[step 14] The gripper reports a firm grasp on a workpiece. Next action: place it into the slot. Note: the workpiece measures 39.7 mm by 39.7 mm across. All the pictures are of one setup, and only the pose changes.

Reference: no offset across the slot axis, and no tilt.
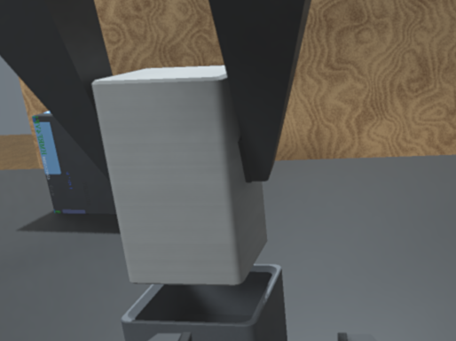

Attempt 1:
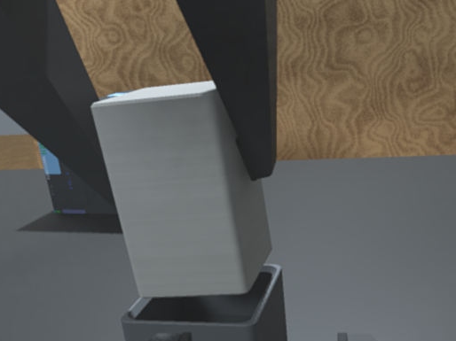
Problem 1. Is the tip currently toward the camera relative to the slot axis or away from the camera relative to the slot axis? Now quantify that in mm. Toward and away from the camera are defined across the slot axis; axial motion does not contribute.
Away, 1.5 mm
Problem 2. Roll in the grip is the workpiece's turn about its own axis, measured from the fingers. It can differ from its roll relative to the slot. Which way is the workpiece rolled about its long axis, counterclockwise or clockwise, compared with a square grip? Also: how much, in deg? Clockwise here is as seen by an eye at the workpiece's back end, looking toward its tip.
0°
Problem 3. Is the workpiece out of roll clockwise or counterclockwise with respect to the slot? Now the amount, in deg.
0°
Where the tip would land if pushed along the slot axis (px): (212, 287)
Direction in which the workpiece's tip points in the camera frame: [0.11, 0.93, 0.35]
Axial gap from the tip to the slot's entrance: 6.3 mm

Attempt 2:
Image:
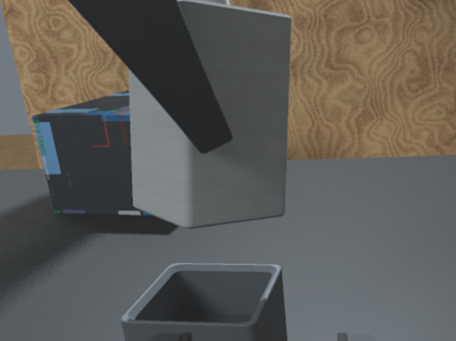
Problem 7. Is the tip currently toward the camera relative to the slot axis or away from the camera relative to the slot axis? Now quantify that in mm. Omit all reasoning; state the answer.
Away, 0.3 mm
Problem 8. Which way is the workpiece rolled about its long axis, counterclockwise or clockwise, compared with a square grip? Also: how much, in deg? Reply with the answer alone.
Counterclockwise, 27°
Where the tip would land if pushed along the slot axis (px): (218, 288)
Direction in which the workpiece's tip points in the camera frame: [-0.05, 0.97, 0.24]
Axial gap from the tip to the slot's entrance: 30.3 mm

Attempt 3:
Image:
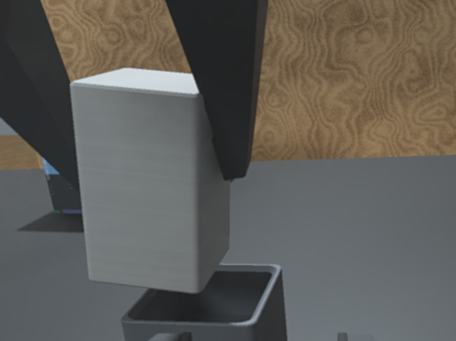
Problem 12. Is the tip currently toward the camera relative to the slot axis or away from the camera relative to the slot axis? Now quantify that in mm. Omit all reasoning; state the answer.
Away, 7.0 mm
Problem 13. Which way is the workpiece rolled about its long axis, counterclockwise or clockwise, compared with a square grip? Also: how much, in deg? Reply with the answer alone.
0°
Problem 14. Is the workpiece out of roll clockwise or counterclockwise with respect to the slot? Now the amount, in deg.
Counterclockwise, 2°
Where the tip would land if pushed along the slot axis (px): (168, 288)
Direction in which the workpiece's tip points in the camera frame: [-0.08, 0.92, 0.39]
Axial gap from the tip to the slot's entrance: 10.3 mm

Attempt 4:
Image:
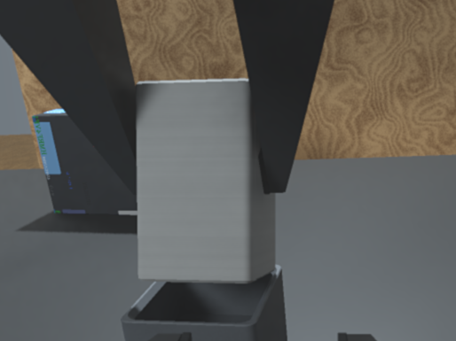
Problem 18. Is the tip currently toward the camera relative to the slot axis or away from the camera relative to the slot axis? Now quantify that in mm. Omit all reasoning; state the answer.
Toward, 1.6 mm
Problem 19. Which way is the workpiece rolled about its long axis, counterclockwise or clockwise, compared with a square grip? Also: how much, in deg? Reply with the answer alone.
Clockwise, 1°
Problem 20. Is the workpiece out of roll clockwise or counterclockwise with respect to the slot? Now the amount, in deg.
Counterclockwise, 1°
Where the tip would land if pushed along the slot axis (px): (214, 291)
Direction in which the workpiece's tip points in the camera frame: [0.00, 1.00, 0.04]
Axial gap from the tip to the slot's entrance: 6.5 mm

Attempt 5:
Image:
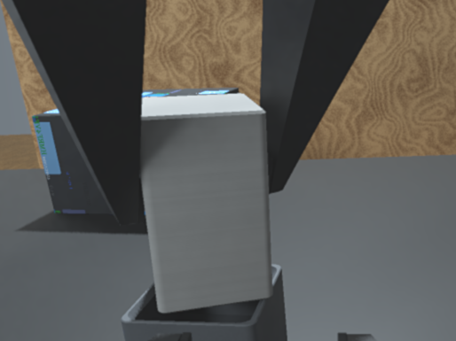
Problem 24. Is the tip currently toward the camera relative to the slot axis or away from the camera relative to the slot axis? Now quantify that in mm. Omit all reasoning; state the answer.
Away, 3.7 mm
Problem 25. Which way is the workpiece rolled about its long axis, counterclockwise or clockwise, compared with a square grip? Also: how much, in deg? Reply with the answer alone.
Clockwise, 20°
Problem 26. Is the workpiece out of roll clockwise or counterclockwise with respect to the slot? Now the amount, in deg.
Counterclockwise, 25°
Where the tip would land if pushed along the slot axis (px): (211, 285)
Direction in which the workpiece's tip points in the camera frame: [0.00, 0.93, 0.38]
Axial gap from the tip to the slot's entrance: 1.3 mm

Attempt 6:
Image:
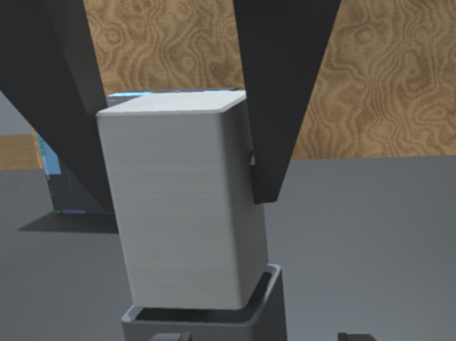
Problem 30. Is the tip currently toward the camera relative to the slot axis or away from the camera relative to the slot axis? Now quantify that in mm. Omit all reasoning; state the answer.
Toward, 0.3 mm
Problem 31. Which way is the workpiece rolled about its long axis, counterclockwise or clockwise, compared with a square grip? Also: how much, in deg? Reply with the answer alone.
Clockwise, 10°
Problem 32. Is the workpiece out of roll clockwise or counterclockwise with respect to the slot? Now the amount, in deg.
0°
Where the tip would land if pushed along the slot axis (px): (207, 290)
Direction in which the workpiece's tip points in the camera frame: [0.05, 0.93, 0.37]
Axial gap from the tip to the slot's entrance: 3.1 mm

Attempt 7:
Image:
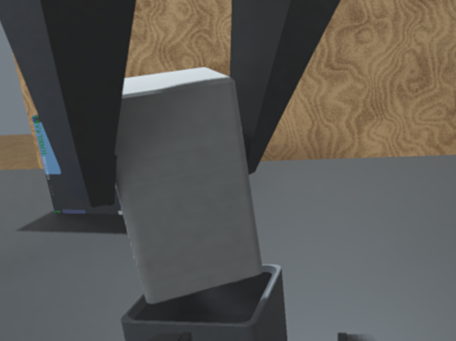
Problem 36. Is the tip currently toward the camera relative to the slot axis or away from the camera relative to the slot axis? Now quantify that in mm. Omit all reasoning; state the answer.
Toward, 0.5 mm
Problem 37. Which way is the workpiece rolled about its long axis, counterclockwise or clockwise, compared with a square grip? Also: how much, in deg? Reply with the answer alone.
Clockwise, 31°
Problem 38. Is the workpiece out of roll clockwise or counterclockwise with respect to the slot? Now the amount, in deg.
Counterclockwise, 31°
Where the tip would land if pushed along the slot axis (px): (200, 291)
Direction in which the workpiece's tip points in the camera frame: [0.09, 0.91, 0.40]
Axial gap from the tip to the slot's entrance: 10.0 mm
